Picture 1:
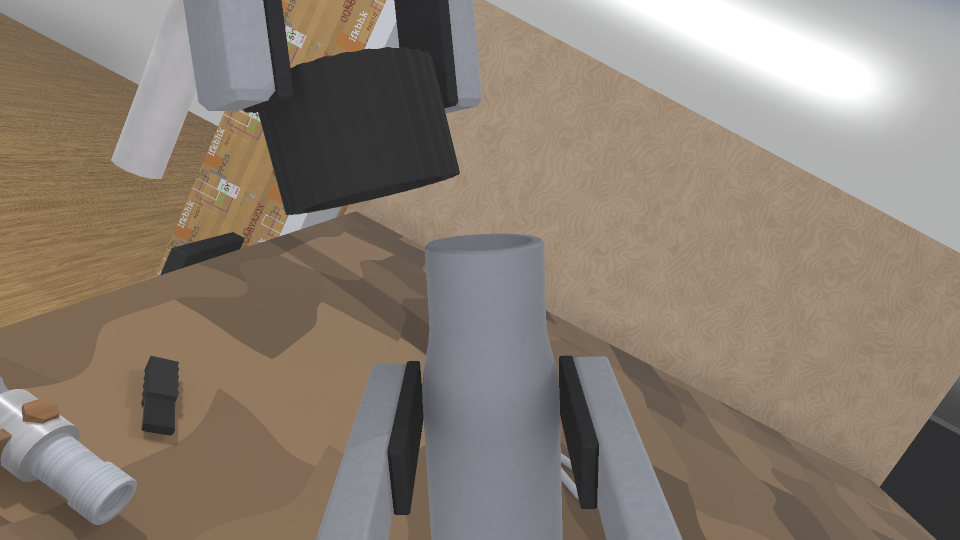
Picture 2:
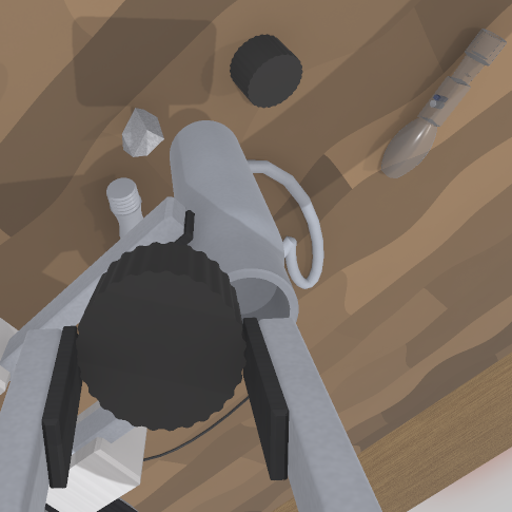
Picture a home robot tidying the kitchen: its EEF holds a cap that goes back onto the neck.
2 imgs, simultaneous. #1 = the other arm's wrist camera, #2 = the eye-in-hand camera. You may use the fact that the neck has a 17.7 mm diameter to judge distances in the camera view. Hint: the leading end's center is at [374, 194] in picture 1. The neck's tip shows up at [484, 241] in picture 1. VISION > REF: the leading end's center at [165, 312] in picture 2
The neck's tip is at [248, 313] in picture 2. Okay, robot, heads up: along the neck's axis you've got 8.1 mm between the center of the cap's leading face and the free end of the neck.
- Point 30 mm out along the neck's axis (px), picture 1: [475, 28]
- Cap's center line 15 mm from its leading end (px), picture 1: [346, 84]
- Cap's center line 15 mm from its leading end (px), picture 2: [159, 350]
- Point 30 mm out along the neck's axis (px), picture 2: [281, 432]
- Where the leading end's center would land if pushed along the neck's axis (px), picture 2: [163, 288]
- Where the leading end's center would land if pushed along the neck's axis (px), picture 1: [379, 253]

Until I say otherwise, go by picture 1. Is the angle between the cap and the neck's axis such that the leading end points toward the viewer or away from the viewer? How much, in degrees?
Toward, 6 degrees

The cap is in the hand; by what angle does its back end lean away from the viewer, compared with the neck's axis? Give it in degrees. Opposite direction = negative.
6

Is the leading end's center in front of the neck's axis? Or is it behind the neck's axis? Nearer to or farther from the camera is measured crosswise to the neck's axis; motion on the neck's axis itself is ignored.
In front

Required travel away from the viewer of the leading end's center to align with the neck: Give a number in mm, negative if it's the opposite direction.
5

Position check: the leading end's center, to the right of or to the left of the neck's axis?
Left

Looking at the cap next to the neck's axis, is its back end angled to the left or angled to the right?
Left

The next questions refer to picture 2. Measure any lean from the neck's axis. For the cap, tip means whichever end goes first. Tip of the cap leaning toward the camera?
No

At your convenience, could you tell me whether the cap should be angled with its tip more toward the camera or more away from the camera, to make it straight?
Toward

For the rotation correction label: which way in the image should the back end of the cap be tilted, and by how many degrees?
Right, 3°

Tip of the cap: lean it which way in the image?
Left
